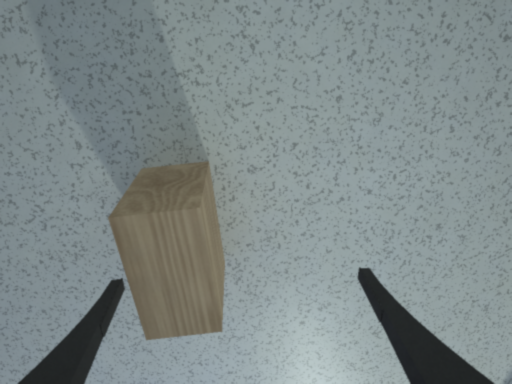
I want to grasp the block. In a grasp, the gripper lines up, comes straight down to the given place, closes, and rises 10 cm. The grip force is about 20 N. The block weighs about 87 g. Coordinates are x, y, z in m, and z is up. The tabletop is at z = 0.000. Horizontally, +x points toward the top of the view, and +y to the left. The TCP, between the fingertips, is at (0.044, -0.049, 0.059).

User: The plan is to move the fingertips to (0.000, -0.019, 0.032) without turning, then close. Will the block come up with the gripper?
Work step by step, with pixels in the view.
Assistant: Open fingertips: (96, 317) and (282, 307)
Their height above the table: 0.032 m
Way in: clear.
Between the pads: nothing. They close 0.003 m to the side of it.
Answer: No.
